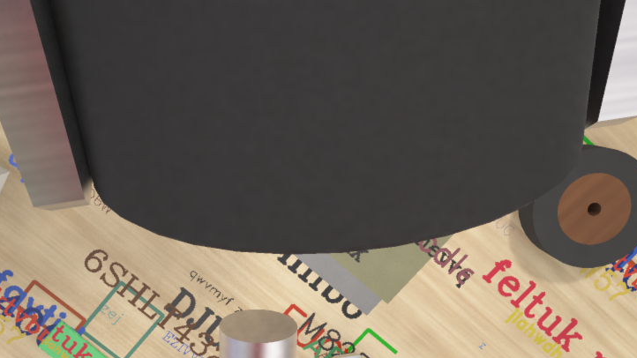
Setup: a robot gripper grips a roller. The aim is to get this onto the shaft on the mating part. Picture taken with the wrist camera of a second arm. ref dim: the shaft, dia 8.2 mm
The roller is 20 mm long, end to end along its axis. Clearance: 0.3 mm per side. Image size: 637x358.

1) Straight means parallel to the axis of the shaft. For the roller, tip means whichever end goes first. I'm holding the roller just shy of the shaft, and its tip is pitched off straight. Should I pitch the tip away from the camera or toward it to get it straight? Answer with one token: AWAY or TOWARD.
TOWARD
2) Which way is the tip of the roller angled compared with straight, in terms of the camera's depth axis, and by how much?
Away from the camera, 9°
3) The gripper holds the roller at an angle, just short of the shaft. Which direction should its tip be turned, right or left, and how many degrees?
Left, 7 degrees
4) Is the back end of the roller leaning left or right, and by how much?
Left, 7°
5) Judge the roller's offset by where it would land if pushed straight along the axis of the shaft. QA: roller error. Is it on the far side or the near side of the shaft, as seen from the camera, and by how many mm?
Far side, 5.9 mm
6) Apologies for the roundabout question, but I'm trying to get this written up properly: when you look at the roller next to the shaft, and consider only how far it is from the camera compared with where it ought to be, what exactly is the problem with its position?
It's too far from the camera
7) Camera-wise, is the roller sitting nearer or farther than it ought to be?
farther
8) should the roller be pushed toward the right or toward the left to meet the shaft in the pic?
toward the left
